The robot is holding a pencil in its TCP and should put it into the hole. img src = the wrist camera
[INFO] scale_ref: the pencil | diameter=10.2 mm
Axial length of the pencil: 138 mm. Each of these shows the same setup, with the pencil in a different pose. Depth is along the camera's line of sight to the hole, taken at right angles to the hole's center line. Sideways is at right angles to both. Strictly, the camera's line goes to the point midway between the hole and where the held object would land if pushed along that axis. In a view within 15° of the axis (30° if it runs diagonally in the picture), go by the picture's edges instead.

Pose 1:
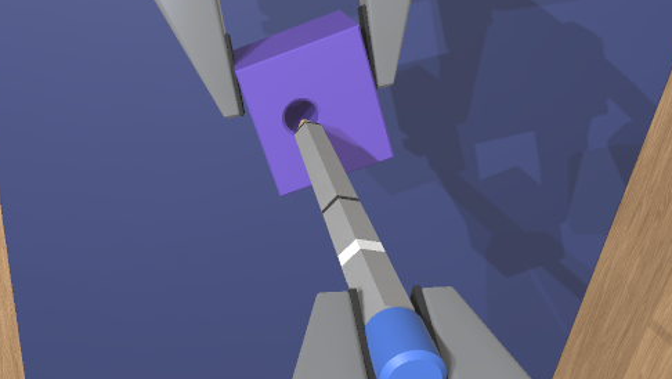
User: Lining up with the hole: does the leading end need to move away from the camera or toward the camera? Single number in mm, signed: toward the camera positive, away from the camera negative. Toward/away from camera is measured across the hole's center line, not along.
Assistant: 0.0

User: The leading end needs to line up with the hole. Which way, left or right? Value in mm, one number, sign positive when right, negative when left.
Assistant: 0.0

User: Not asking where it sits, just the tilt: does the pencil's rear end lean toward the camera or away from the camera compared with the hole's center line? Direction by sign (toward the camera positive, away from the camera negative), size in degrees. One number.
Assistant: 0

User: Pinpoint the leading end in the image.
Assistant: (302, 120)

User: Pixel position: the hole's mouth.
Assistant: (301, 117)

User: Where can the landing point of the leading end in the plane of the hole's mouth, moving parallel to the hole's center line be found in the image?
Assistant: (301, 117)

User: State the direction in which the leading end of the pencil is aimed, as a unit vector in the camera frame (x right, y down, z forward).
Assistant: [-0.04, -0.45, 0.89]

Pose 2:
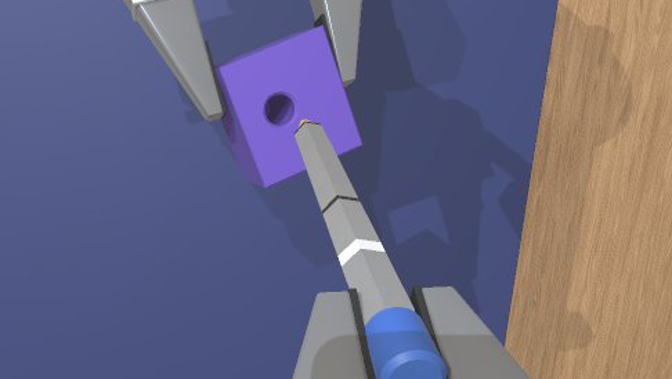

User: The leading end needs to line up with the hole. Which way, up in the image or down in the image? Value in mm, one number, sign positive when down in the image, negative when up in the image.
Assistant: -2.7

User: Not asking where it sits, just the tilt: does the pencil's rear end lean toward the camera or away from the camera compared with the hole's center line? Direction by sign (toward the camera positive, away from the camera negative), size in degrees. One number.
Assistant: 10

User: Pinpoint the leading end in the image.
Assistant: (302, 120)

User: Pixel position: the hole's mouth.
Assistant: (280, 110)

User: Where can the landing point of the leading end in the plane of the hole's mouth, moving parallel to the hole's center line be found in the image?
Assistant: (280, 117)

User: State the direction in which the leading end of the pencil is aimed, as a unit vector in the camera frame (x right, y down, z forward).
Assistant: [-0.04, -0.45, 0.89]

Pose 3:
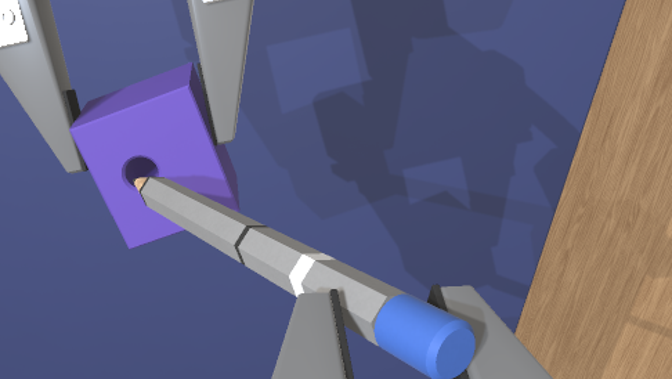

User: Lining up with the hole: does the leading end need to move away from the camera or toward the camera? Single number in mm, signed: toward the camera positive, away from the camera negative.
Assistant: -1.4

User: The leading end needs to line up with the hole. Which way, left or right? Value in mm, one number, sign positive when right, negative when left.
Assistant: 1.7

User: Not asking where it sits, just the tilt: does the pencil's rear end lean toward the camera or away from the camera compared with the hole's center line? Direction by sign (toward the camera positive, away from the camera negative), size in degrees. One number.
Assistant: 17

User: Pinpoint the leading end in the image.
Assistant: (134, 180)

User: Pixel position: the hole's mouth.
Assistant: (141, 174)

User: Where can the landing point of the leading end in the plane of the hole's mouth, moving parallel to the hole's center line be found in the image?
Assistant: (137, 168)

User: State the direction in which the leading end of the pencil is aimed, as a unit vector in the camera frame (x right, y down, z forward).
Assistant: [-0.49, -0.27, 0.83]

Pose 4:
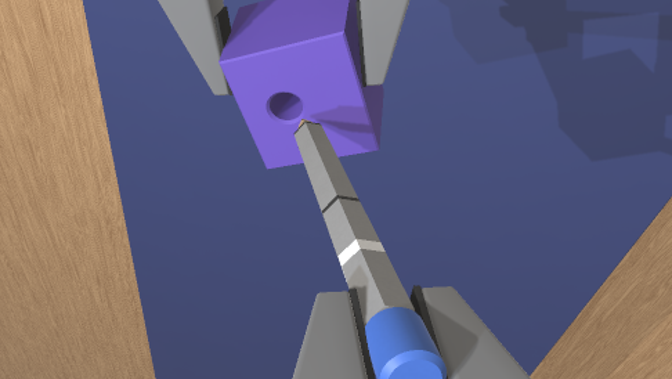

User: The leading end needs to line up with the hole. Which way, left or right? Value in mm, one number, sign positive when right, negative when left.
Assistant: -6.6

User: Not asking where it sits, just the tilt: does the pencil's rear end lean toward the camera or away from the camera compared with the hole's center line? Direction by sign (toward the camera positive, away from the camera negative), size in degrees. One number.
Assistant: 23

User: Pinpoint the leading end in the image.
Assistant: (302, 120)

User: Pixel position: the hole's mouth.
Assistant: (285, 108)

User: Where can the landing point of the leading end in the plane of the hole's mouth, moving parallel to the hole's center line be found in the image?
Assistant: (304, 111)

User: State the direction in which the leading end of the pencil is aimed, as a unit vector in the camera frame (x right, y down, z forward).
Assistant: [-0.04, -0.45, 0.89]

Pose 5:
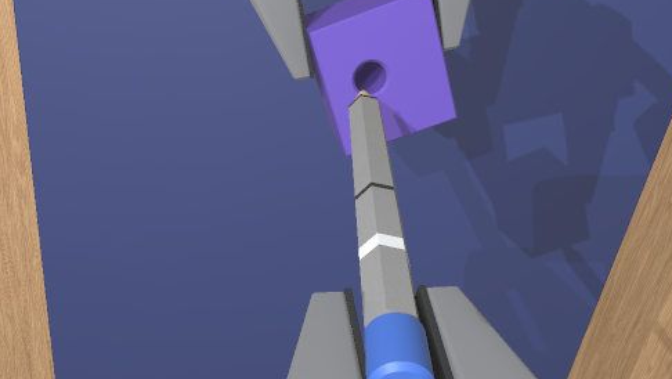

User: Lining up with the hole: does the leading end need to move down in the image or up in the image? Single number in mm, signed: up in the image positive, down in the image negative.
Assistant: -0.6

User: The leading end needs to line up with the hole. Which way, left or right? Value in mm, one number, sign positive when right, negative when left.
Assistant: 7.1

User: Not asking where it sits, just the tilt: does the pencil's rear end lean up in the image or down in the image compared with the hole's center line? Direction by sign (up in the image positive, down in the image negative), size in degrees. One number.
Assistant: -5

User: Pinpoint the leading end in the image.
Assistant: (362, 90)

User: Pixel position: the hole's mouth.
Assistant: (371, 78)

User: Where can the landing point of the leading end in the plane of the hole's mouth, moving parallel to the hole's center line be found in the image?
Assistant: (351, 77)

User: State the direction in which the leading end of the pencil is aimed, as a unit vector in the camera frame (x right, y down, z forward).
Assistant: [0.11, -0.52, 0.84]

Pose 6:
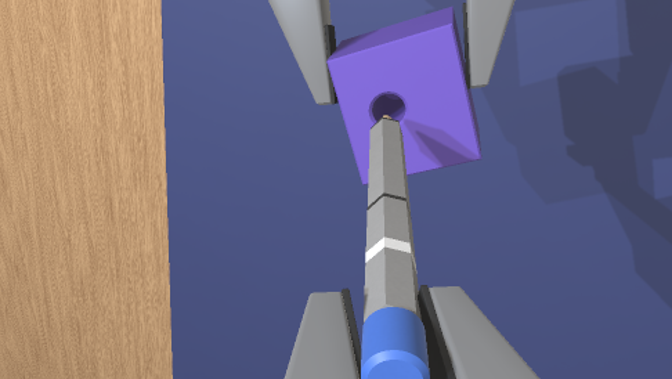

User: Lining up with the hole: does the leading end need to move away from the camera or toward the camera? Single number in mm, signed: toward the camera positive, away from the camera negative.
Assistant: -1.7

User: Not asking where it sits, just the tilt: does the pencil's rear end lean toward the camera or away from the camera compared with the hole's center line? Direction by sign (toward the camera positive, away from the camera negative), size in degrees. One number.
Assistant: 2

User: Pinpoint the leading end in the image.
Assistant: (385, 116)

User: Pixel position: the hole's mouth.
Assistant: (388, 110)

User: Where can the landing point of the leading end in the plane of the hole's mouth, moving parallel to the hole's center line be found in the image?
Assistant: (388, 106)

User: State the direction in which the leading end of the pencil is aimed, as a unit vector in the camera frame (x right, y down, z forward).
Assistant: [0.18, -0.46, 0.87]

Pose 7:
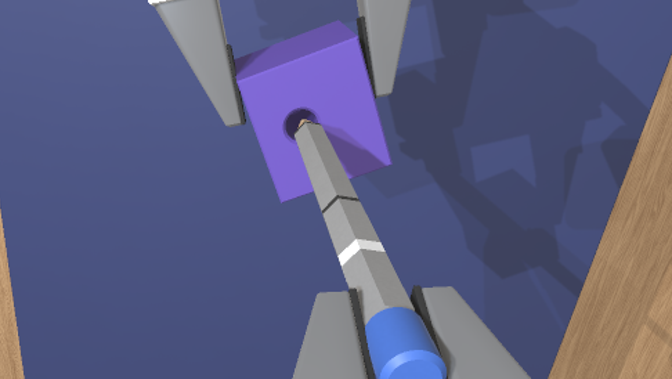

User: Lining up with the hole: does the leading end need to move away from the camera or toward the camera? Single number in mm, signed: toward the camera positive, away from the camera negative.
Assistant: -4.1

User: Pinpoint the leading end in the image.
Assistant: (302, 120)

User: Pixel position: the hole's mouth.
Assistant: (302, 126)

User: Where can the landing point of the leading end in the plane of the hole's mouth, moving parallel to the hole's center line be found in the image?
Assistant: (300, 114)

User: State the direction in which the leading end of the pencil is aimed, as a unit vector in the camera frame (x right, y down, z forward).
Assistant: [-0.04, -0.45, 0.89]

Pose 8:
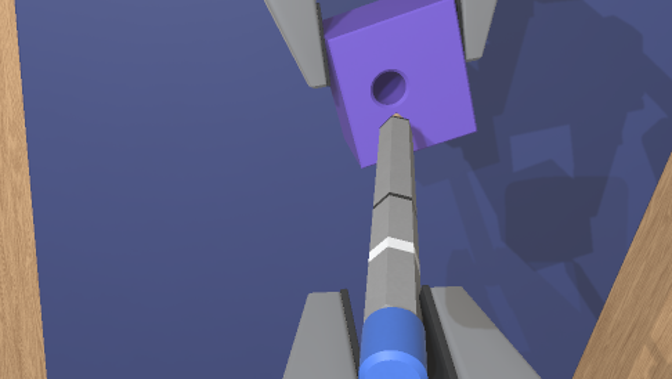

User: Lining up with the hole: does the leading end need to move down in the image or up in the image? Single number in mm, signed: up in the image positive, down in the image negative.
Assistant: 5.8

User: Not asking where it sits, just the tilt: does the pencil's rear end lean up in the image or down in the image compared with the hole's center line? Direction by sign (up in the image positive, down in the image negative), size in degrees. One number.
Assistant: -1

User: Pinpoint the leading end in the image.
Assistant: (396, 114)

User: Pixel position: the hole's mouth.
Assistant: (390, 89)

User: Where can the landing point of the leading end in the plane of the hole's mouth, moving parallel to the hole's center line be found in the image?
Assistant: (388, 105)

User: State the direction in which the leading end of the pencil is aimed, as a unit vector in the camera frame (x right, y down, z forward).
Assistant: [0.21, -0.46, 0.86]
